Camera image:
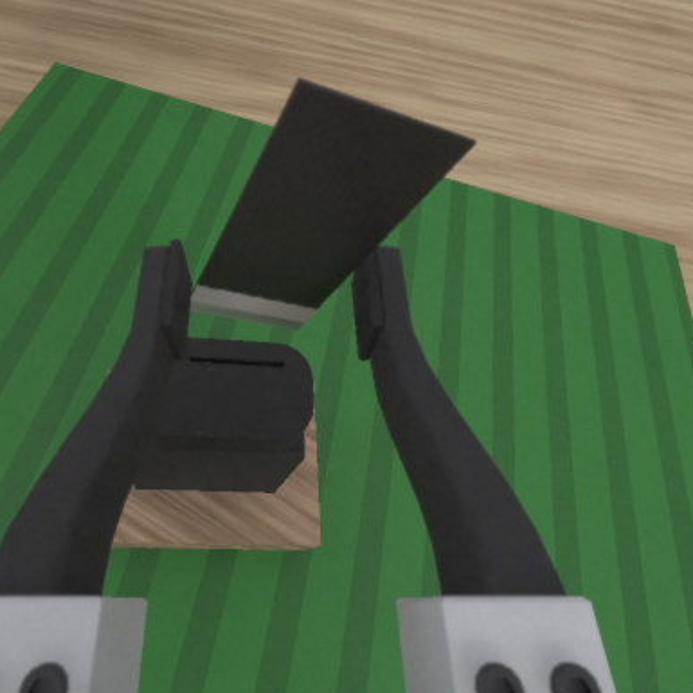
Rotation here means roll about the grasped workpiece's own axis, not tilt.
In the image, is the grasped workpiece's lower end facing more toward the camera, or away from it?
Away
